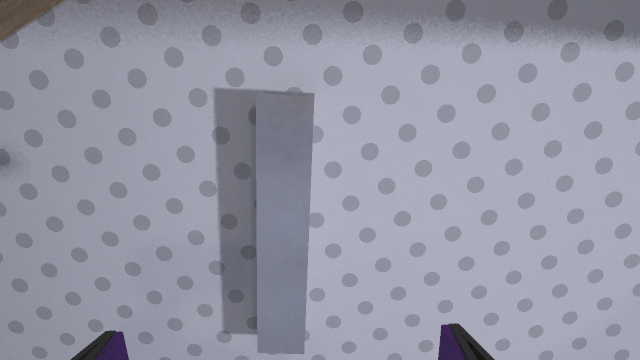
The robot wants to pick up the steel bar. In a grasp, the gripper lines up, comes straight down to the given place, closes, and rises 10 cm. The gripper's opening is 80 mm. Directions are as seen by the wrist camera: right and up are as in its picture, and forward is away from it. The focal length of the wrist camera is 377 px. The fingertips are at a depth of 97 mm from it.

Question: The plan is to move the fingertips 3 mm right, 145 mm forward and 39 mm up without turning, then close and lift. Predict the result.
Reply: It swings in the fingers, since they grip too far from its center of mass.

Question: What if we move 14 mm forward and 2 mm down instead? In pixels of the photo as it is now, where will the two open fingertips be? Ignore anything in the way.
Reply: (152, 336) and (423, 330)

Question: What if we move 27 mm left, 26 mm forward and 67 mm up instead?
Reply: (87, 110) and (331, 105)
